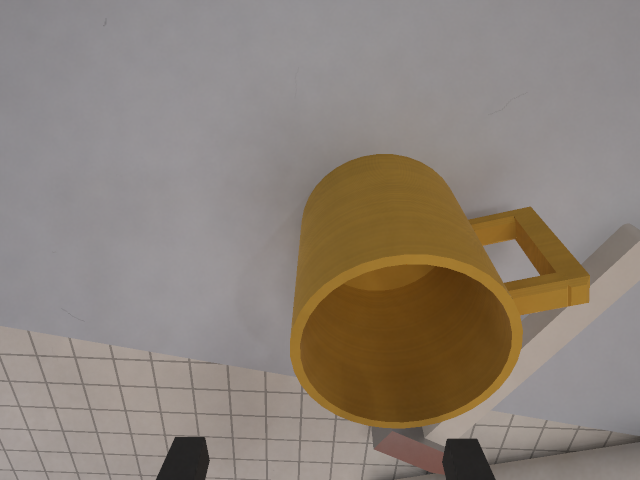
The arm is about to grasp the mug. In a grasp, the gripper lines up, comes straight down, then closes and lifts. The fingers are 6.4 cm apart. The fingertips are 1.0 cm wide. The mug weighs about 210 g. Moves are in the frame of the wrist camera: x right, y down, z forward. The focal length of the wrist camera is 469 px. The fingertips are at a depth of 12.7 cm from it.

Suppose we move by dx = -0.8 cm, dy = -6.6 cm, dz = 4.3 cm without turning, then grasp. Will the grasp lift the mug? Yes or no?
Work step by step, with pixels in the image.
Open fingertips: (214, 214) and (391, 214)
Their height above the table: 5.6 cm
Way in: a finger hits the mug at (430, 266).
Answer: No
